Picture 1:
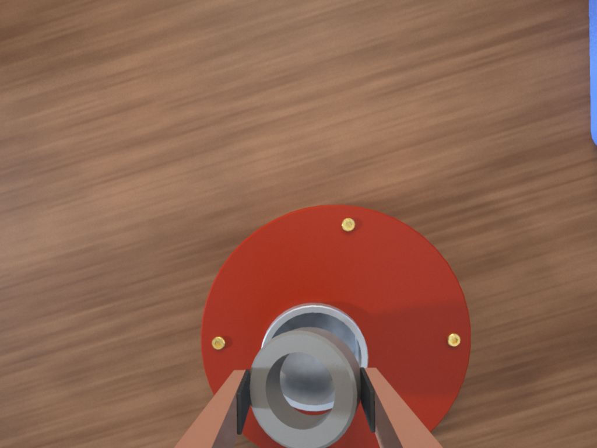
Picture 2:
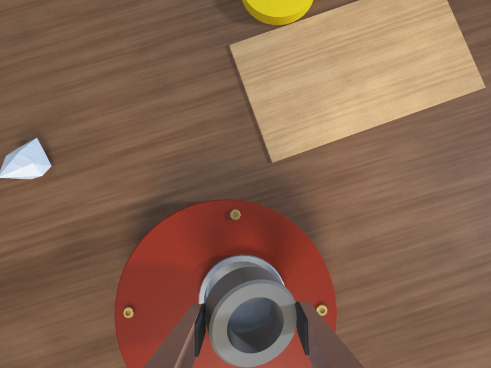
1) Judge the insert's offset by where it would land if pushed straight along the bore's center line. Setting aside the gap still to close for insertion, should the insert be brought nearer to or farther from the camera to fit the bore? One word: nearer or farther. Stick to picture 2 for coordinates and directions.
farther
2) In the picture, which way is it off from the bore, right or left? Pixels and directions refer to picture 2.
right
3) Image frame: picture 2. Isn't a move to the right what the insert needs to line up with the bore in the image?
No
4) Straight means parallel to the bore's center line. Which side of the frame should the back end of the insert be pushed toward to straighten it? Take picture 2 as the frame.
Left
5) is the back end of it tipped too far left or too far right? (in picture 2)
right
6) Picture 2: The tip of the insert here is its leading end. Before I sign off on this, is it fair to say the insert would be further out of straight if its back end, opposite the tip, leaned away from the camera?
Yes
